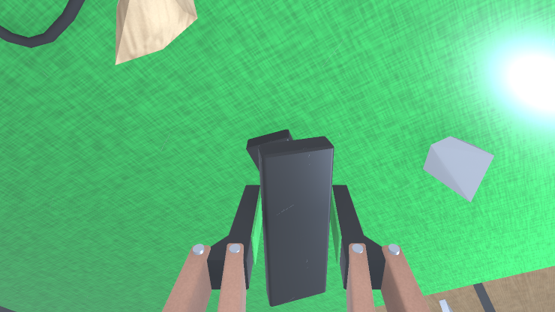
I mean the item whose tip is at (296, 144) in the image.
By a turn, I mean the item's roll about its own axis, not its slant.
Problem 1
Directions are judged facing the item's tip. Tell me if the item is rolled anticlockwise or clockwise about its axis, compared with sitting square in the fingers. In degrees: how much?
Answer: Anticlockwise, 16 degrees
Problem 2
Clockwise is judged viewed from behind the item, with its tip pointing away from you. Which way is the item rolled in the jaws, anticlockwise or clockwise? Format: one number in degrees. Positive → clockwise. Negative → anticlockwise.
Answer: 16
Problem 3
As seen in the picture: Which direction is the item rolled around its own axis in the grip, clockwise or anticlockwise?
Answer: Anticlockwise
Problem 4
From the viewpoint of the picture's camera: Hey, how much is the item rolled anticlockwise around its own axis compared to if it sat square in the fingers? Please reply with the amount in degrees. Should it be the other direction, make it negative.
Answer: 16
